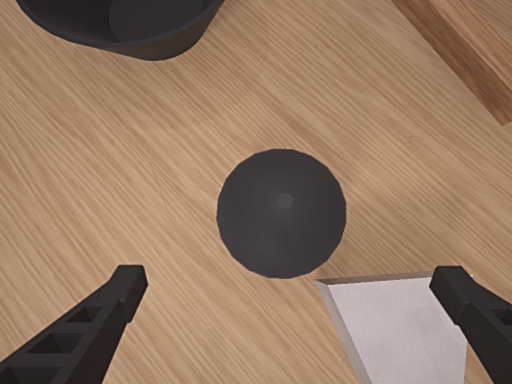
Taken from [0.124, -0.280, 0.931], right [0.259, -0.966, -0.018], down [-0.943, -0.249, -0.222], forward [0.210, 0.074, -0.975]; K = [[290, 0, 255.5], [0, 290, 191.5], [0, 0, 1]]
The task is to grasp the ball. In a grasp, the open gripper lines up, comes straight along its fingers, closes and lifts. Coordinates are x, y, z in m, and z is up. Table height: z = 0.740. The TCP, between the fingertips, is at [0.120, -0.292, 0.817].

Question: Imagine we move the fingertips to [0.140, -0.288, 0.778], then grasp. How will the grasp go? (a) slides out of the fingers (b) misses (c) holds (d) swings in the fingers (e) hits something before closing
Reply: c

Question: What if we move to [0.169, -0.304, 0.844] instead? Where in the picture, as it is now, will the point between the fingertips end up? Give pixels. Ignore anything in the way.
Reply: [369, 138]

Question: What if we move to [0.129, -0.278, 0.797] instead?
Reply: [258, 243]

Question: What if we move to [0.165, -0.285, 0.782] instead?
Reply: [290, 183]

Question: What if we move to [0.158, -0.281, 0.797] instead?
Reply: [281, 185]

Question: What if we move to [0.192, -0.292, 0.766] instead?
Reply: [308, 150]

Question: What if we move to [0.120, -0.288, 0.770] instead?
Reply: [273, 268]

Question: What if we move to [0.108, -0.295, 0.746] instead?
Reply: [278, 289]

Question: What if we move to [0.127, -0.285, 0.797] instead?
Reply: [272, 252]
